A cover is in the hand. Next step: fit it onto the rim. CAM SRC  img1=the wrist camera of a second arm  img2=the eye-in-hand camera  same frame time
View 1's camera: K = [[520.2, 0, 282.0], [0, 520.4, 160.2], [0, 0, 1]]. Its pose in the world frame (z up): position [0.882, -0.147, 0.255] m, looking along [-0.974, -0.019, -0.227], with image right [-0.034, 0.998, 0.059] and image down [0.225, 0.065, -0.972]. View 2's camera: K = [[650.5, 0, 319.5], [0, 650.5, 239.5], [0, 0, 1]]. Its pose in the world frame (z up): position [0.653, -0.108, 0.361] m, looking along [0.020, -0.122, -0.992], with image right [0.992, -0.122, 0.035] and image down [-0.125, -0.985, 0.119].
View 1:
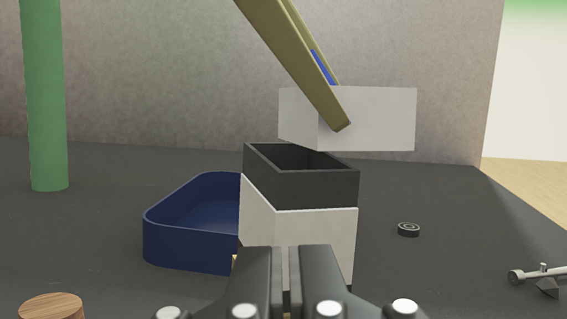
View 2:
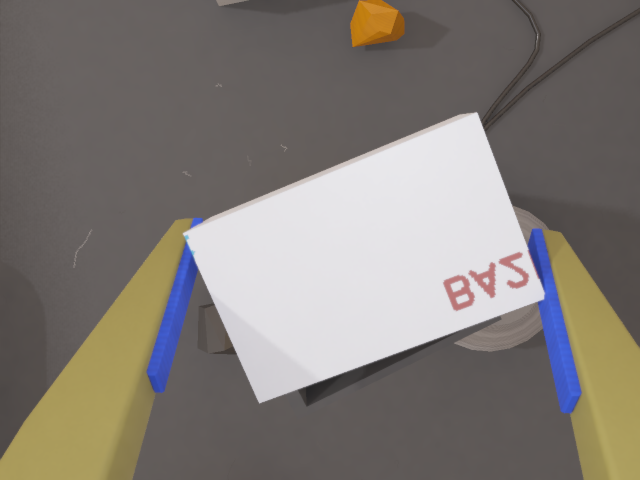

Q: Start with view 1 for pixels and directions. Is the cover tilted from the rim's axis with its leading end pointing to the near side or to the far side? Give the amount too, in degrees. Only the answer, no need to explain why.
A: 6 degrees to the near side

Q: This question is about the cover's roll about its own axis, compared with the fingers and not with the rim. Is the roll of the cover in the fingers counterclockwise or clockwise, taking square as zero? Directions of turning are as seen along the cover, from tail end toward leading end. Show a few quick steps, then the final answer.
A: Across its leading end, its midline runs from [295, 144] to [380, 144]
Square in the fingers, that would run from [293, 142] to [384, 145]
So it's rolled about 24° counterclockwise
So: Counterclockwise

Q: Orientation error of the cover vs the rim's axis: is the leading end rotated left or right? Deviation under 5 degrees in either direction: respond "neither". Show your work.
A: Leading end at [338, 144]
20 mm back along its center line: [340, 96]
If it were straight, that would be at [342, 96]
The difference has a component of 2.2 px left
At about 2.42 px/mm, that's 2.2 / 2.42 = 0.9 mm
Its tail end leans asin(0.9 / 20) = 3° that way, so its leading end points right
So: neither

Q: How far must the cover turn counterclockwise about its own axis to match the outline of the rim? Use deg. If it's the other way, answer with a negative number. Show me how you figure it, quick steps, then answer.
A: Across its leading end, its midline runs from [295, 144] to [380, 144]
Matched to the rim, that would run from [295, 144] to [378, 144]
So it's rolled about 4° clockwise
So: +4

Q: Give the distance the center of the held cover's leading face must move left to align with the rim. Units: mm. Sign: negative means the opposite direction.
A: +17.3

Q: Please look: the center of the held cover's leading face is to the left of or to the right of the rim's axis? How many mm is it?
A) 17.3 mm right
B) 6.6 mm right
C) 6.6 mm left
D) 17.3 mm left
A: A
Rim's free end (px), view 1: [296, 155]
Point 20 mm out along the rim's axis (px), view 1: [299, 108]
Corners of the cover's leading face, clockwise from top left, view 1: [278, 138], [353, 138], [414, 151], [317, 151]
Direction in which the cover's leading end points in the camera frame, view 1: [-0.02, 0.99, 0.11]
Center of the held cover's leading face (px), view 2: [363, 243]
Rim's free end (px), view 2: [370, 311]
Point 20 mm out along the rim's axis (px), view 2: [380, 332]
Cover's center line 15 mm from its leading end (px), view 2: [362, 256]
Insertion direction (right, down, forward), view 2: [-0.03, -0.12, 0.99]
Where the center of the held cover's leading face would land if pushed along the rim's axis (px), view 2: [360, 240]
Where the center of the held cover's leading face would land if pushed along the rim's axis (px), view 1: [337, 157]

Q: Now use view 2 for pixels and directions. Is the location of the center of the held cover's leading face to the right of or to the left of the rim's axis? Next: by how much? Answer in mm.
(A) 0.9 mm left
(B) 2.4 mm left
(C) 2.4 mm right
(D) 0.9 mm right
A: B
